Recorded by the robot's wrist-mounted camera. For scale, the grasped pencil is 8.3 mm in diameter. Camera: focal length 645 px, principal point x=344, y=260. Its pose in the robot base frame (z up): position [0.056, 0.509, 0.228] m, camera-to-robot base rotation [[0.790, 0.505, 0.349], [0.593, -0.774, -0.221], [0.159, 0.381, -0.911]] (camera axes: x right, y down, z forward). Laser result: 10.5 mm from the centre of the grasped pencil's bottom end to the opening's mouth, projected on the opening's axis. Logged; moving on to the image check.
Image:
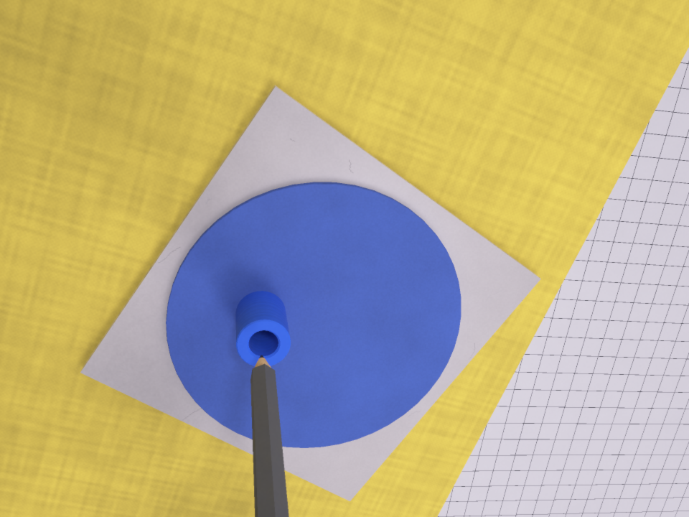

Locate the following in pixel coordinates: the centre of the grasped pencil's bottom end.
x=261, y=356
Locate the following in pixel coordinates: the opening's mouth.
x=263, y=344
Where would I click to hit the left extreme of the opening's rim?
x=248, y=345
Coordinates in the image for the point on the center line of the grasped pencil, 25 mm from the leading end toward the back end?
x=264, y=400
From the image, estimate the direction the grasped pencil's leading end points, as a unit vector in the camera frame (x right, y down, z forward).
[-0.15, -0.39, 0.91]
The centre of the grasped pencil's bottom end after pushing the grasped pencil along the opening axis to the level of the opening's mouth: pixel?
x=260, y=340
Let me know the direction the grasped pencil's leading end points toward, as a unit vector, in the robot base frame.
[0.00, 0.01, -1.00]
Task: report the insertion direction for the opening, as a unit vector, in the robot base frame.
[0.00, 0.00, -1.00]
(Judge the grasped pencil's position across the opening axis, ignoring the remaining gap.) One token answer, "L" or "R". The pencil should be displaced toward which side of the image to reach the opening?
R
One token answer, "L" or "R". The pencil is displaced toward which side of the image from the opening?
L
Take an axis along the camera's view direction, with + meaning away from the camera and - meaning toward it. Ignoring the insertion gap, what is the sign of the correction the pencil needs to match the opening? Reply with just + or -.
+
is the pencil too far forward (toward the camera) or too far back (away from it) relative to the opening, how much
too far forward, 1.6 mm
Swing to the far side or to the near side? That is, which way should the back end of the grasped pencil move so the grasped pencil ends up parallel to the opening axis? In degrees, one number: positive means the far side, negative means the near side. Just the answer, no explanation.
-1
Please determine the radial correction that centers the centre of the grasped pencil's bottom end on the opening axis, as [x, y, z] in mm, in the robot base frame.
[1.8, -0.6, 0.0]
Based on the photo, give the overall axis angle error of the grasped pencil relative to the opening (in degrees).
1
